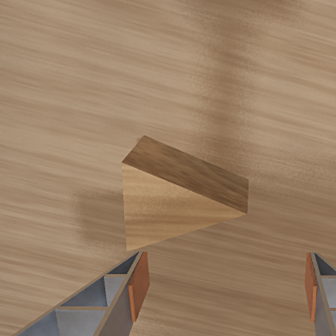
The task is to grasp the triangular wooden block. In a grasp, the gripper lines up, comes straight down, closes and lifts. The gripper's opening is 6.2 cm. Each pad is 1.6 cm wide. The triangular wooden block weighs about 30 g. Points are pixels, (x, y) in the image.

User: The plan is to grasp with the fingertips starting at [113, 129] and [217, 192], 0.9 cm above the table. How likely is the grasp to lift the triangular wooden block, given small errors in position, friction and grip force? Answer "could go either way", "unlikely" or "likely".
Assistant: unlikely
